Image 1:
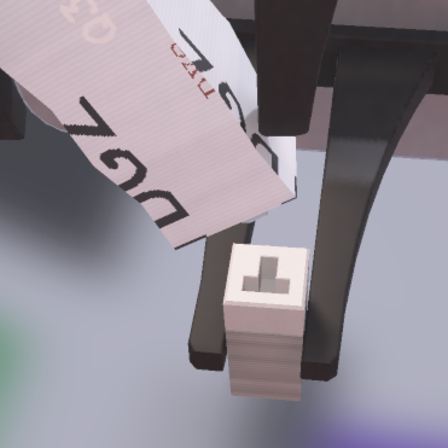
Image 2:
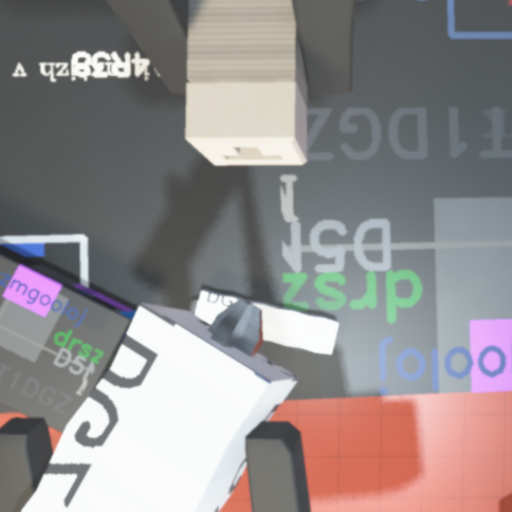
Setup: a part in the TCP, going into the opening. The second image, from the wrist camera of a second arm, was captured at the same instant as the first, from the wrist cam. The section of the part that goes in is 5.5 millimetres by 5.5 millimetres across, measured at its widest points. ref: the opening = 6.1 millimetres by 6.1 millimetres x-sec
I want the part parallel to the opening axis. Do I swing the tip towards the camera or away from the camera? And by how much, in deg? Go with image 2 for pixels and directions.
6° away

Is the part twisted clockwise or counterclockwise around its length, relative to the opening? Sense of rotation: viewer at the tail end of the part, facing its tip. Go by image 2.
Counterclockwise

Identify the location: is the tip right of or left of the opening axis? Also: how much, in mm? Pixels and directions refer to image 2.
0 mm

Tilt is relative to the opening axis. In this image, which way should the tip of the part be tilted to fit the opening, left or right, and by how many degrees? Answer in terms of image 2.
Left, 30 degrees

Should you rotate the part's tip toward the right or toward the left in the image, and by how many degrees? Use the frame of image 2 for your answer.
Toward the left, 30°
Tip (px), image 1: (258, 211)
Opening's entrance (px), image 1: (267, 274)
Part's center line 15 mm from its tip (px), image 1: (183, 119)
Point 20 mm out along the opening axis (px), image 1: (265, 162)
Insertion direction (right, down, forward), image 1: [0.01, 0.60, 0.80]
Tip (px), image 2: (249, 303)
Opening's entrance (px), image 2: (250, 154)
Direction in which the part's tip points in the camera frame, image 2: [0.50, -0.86, 0.08]
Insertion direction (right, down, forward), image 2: [0.00, -1.00, 0.10]
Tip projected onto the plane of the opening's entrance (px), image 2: (251, 161)
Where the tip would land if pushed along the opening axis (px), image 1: (260, 293)
